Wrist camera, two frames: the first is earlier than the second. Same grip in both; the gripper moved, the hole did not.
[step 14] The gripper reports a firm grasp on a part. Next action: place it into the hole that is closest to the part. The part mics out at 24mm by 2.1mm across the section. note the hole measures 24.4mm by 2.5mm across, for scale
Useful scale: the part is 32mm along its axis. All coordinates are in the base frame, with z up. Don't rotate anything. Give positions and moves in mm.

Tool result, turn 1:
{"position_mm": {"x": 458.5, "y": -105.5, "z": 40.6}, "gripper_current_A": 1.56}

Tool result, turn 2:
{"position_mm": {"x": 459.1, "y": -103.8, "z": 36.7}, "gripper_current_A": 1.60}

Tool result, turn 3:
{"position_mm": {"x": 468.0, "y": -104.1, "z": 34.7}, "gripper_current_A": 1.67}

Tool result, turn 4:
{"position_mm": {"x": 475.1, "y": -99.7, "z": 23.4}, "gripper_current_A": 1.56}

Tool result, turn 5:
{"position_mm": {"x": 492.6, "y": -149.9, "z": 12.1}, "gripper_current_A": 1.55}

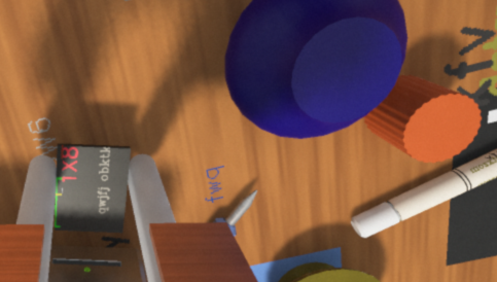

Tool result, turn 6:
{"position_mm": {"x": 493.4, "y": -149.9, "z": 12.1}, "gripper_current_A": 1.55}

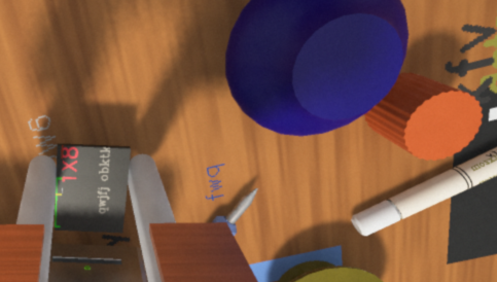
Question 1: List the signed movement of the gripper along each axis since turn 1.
{"x": 34.9, "y": -44.4, "z": -28.5}

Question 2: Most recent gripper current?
1.55 A

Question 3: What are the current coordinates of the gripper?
{"x": 493.4, "y": -149.9, "z": 12.1}

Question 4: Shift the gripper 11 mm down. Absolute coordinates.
{"x": 493.4, "y": -149.9, "z": 1.1}
